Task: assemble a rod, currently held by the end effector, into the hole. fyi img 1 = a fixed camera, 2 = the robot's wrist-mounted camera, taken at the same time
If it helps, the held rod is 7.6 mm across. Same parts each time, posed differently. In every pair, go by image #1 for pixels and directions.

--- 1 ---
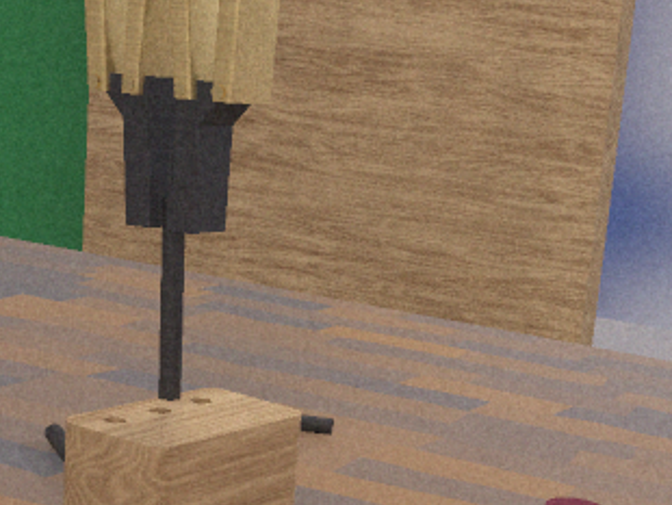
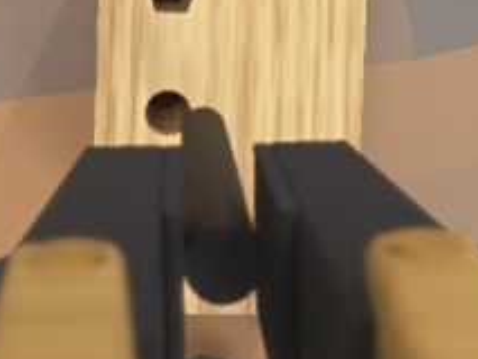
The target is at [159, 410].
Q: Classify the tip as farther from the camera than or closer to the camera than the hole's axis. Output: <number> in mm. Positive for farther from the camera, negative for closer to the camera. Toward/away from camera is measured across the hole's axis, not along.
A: -4.9

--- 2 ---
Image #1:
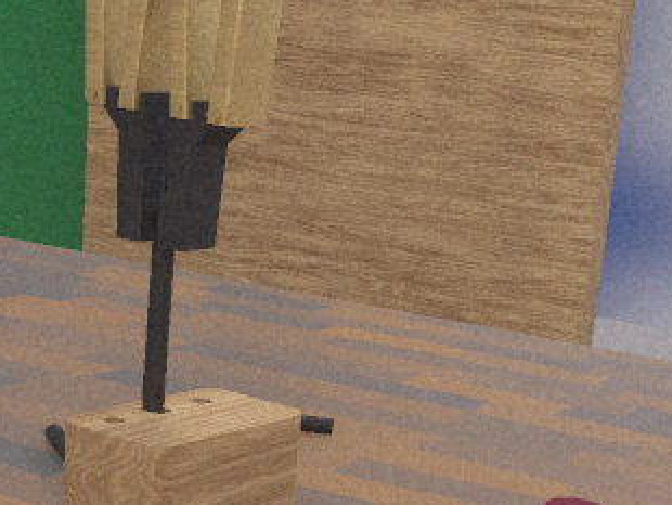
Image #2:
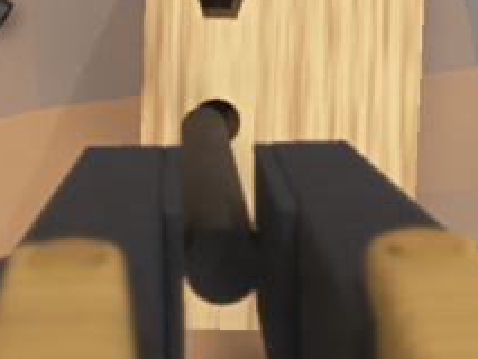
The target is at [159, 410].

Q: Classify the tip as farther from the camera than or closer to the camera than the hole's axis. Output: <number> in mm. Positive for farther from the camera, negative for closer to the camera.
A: +0.7

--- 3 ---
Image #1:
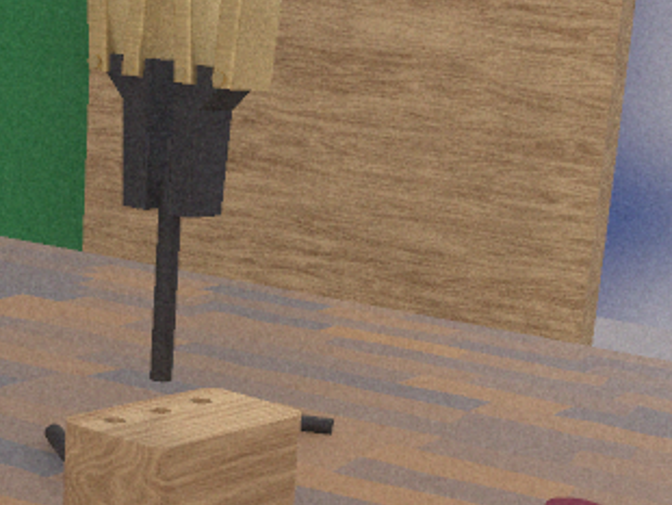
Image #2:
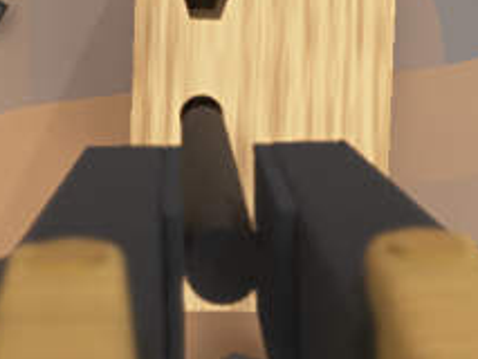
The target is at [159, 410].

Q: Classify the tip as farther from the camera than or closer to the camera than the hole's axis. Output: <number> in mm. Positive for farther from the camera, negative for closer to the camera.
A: 0.0

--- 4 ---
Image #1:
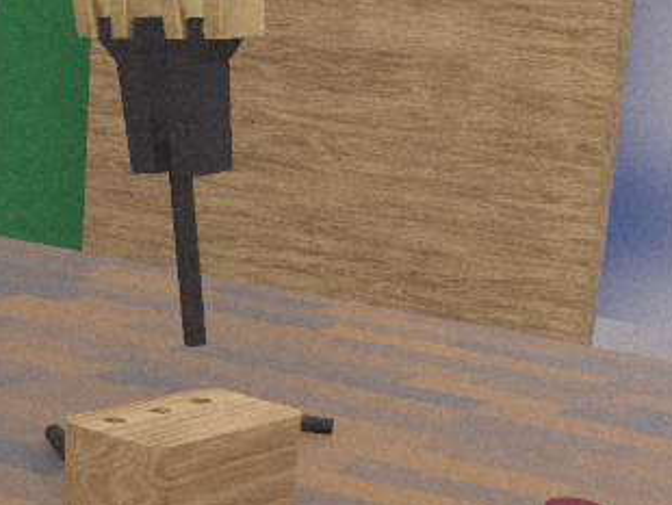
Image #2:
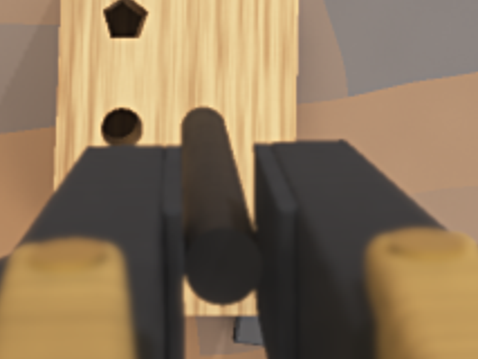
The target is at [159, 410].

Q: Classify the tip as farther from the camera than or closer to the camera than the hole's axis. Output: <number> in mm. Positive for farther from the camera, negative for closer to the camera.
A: -6.9
